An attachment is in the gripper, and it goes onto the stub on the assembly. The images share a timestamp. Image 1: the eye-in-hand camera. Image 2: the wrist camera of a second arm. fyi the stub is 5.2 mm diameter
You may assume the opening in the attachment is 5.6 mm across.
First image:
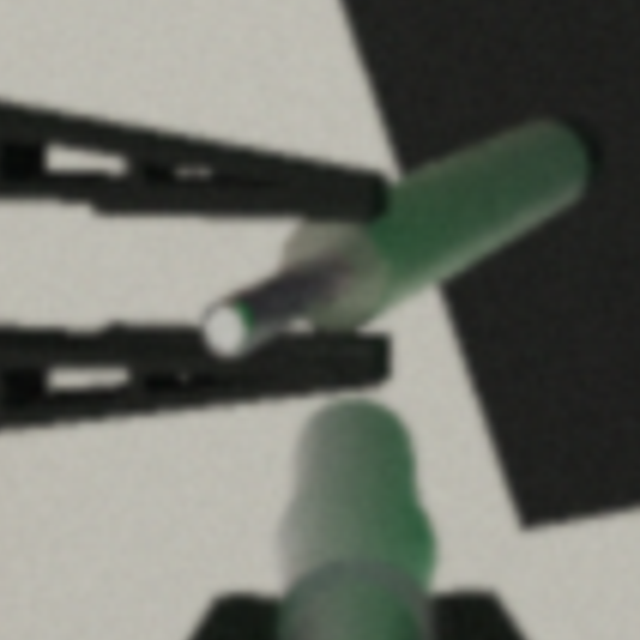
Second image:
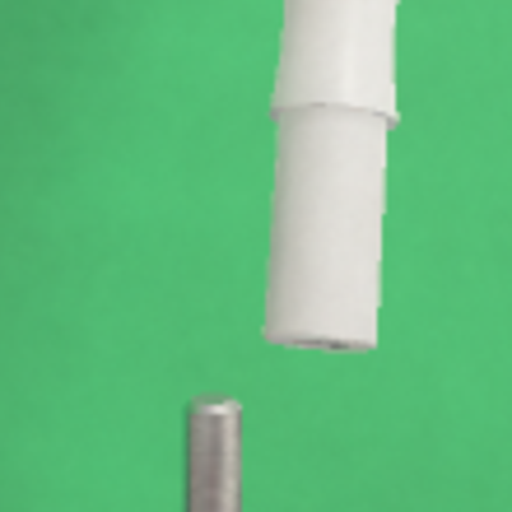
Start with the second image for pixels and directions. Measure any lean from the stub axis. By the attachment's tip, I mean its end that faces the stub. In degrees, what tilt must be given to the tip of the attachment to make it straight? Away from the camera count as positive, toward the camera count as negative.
+19°
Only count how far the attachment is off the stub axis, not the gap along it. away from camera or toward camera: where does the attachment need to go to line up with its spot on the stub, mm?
toward camera, 13.3 mm
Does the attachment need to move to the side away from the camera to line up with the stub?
No
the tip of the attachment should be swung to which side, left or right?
right
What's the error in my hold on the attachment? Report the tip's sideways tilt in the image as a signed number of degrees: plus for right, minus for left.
-4°
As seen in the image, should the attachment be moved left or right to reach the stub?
Left
